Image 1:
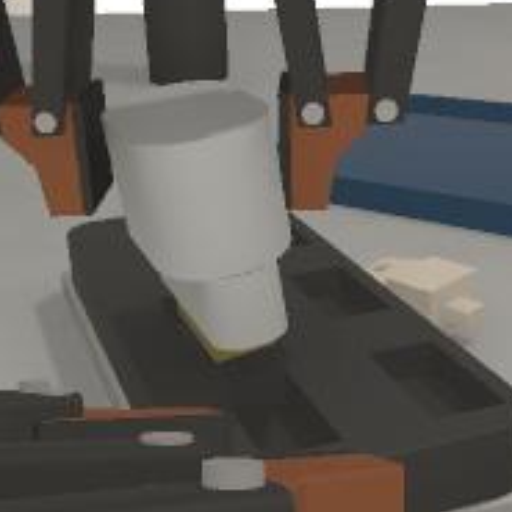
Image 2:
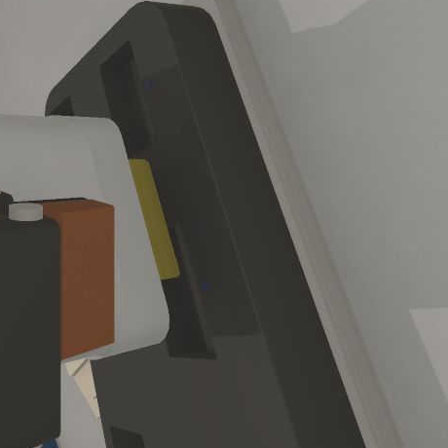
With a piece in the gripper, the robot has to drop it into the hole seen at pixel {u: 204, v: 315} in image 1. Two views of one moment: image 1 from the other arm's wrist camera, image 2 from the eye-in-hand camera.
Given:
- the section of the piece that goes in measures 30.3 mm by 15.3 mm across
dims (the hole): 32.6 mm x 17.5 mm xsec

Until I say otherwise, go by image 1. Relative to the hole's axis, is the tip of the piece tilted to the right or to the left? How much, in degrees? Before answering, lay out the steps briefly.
Tip at (225, 329)
50 mm back along its center line: (185, 137)
If it were straight, that would be at (214, 132)
The difference has a component of 29.1 px to the left
At about 4.4 px/mm, that's 29.1 / 4.4 = 6.6 mm
Its back end leans asin(6.6 / 50) = 8° that way, so its tip points to the right
Answer: 8° right

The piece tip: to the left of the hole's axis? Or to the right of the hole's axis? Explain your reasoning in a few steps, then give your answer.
Tip at (225, 329), hole at (204, 315)
Gap along the axis ≈ 3.7 mm
Pushed straight in, it lands at (226, 343)
Its miss has a component of 20.6 px to the right
Scale that way ≈ 3.86 px/mm
Offset = 20.6 / 3.86 = 5.3 mm
Answer: Right

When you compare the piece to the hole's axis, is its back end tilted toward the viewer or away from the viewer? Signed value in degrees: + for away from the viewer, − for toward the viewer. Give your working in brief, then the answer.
If it were straight, the piece would be seen about 64° from end-on
It's seen about 63° from end-on
Its back end leans 64 - 63 = 1° toward the viewer, so its tip points away from the viewer
Answer: -1

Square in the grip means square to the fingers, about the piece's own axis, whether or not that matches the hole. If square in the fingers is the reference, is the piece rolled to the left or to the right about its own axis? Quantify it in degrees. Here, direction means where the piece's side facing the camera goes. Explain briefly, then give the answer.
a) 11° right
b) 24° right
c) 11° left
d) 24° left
Across its tip, its midline runs from (198, 338) to (252, 321)
Square in the fingers, that would run from (197, 333) to (254, 326)
So it's rolled about 24° to the right
Answer: b

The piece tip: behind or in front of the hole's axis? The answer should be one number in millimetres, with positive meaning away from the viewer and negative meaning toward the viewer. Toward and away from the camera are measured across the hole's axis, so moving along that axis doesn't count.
-17.0

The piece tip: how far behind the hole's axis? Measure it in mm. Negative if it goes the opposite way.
-17.0
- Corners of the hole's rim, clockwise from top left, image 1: (157, 298), (216, 288), (255, 334), (189, 347)
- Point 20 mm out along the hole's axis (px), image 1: (199, 245)
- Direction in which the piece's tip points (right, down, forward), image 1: [0.19, 0.88, 0.43]
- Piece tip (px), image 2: (144, 221)
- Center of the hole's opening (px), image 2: (174, 289)
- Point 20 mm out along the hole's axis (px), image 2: (108, 299)
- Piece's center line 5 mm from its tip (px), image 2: (130, 222)
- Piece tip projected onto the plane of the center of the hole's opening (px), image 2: (155, 220)
